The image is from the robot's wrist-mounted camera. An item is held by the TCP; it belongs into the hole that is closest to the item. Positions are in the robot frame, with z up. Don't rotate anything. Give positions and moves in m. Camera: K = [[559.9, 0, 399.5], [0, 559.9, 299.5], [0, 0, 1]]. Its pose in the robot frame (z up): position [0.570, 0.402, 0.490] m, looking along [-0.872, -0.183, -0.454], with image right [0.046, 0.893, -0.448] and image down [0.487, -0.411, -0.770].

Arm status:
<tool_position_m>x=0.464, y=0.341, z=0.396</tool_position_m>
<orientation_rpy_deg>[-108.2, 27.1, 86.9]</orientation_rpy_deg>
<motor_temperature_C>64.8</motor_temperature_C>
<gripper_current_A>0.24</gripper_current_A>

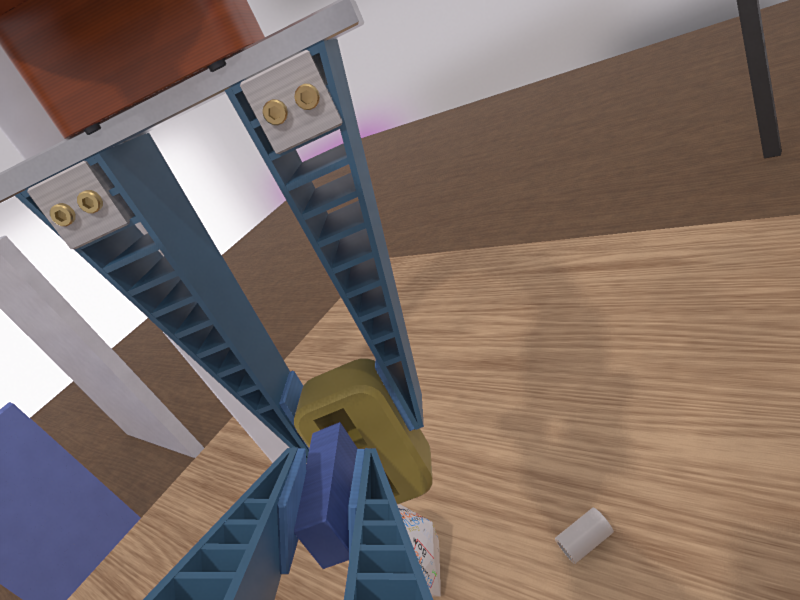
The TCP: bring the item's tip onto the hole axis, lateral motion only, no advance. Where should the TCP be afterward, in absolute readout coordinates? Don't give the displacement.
x=0.464, y=0.341, z=0.396
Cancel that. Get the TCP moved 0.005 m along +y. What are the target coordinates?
x=0.464, y=0.346, z=0.396
